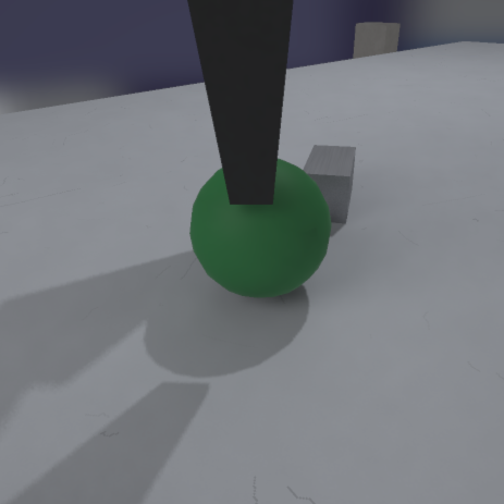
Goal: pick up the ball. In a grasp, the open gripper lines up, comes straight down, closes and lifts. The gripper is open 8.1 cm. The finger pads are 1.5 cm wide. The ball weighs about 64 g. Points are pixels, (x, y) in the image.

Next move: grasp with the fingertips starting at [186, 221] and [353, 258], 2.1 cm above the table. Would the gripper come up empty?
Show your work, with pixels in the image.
Way in: clear.
The fingers overlap it by 3.8 cm from their tips.
Width at the pads: 5.8 cm
Once gripped, the pads press on it head-on.
Weight: about 64 g
Center of mass: [260, 227], 0.5 cm horizontally from the middle of where it's gripped
The pads can hold that.
Answer: No.
